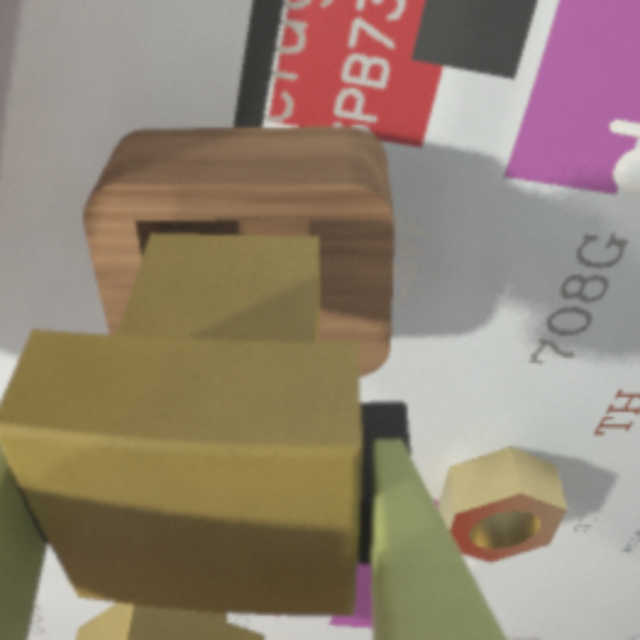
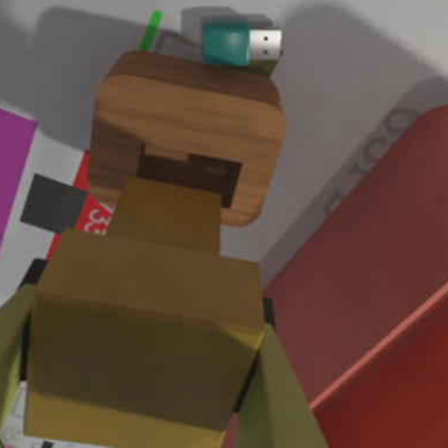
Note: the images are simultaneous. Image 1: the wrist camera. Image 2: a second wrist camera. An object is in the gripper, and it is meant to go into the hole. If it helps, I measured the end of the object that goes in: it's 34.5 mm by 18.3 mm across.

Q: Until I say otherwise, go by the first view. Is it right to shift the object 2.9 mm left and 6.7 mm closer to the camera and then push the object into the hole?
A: Not yet. That move goes the wrong way. Move the object 2.9 mm left and 6.7 mm farther from the camera. Then guide it straight in.
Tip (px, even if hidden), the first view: x=237, y=267
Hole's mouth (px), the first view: x=224, y=262
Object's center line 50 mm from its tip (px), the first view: x=205, y=456
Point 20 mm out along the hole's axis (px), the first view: x=213, y=320
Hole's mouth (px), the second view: x=187, y=177
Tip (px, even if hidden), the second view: x=170, y=203
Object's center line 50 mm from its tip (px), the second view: x=147, y=322
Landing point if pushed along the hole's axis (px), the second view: x=173, y=187
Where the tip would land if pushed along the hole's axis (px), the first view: x=242, y=241
